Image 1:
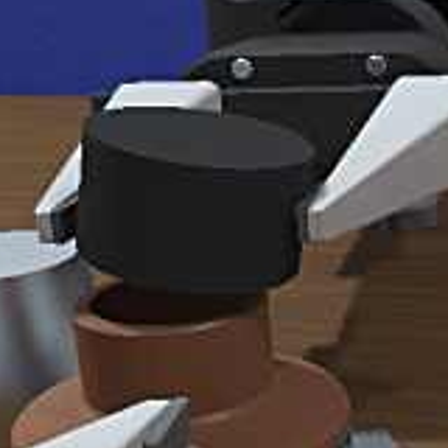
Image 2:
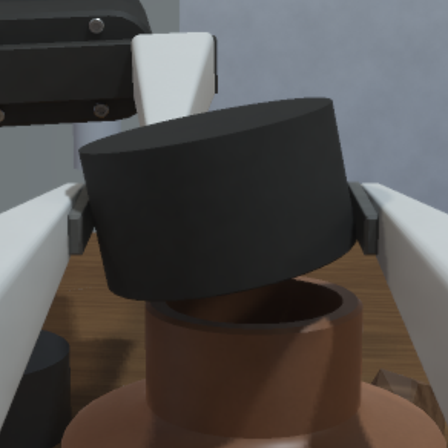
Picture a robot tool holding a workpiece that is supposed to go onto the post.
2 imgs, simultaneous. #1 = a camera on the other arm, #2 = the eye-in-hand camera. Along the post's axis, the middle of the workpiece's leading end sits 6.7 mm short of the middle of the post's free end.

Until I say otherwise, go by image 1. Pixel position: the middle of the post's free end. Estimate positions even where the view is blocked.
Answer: [169, 297]

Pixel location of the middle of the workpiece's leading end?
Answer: [189, 254]

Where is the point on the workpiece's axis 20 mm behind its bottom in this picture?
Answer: [199, 141]

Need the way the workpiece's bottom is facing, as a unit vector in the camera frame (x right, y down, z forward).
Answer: [-0.15, 0.91, 0.39]

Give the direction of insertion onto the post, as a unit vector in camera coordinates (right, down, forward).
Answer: [0.04, 0.93, 0.38]

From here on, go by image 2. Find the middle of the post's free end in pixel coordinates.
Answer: [253, 298]

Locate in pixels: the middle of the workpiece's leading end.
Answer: [232, 260]

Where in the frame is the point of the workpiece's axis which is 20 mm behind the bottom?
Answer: [206, 131]

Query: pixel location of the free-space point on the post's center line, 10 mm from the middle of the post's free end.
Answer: [253, 234]

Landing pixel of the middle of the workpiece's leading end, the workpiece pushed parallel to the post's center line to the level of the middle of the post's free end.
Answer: [232, 303]

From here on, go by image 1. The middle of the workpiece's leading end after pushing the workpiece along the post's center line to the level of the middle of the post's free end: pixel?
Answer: [193, 291]

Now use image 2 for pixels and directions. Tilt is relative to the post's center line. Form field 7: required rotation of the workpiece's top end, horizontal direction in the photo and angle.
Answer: Right, 11°

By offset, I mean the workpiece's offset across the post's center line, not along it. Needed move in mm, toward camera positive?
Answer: -3.0 mm

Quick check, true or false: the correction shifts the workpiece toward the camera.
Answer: False
